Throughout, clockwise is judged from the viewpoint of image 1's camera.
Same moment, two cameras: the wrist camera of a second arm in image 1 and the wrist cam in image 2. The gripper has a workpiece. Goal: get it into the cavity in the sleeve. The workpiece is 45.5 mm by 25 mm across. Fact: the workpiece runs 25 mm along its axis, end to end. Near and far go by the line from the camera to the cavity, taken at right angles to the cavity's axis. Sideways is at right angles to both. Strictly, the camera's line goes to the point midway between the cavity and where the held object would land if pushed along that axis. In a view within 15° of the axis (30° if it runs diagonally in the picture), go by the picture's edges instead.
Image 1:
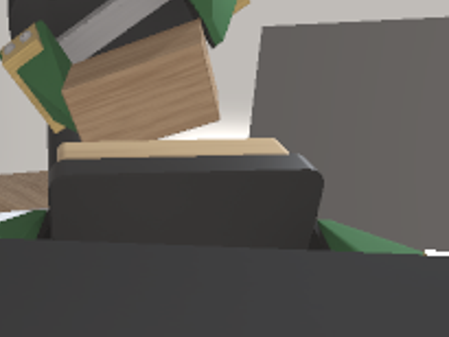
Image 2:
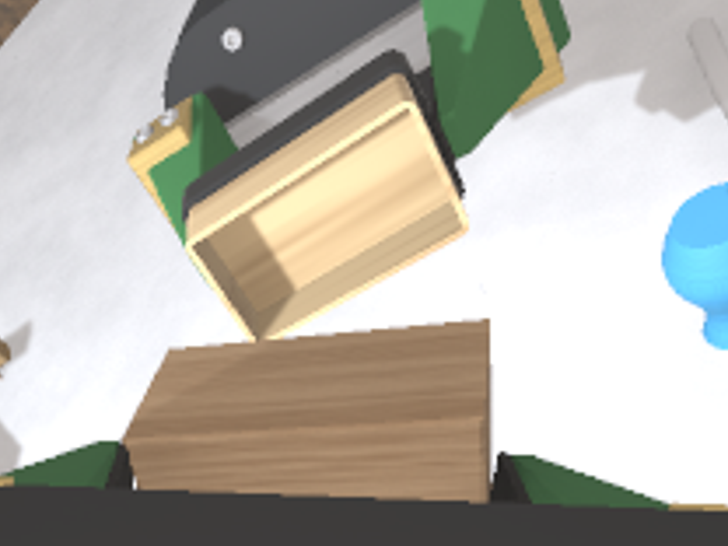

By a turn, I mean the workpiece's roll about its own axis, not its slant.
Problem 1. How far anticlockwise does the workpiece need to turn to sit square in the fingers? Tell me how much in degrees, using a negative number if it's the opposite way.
+12
